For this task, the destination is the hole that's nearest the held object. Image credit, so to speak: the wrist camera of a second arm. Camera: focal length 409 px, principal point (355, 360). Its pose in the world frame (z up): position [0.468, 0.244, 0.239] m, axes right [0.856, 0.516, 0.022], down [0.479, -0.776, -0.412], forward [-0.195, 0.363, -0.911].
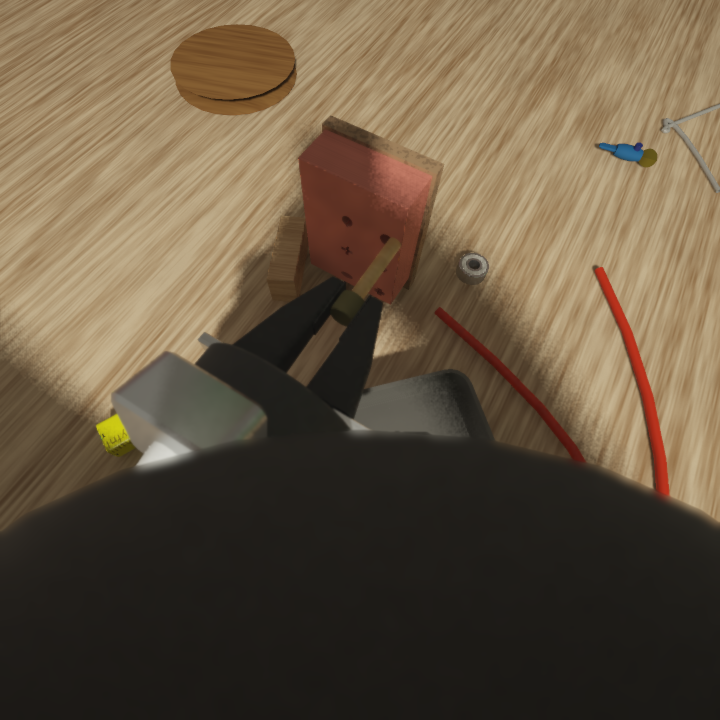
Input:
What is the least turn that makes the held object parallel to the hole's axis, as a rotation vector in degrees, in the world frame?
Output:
[0, 0, 0]

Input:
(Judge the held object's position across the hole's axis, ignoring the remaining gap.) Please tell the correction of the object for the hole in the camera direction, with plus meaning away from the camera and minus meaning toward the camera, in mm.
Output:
+2.7 mm

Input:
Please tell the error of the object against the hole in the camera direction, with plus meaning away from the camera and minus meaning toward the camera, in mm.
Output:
-2.7 mm
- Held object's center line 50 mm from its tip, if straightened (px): (351, 303)
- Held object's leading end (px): (394, 243)
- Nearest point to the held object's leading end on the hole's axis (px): (386, 240)
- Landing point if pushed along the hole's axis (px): (394, 243)
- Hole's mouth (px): (386, 240)
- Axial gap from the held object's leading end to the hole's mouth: 0.1 mm

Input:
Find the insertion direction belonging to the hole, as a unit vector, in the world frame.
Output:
[0.00, 1.00, 0.00]
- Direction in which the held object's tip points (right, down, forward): [0.52, -0.78, 0.36]
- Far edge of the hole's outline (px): (383, 243)
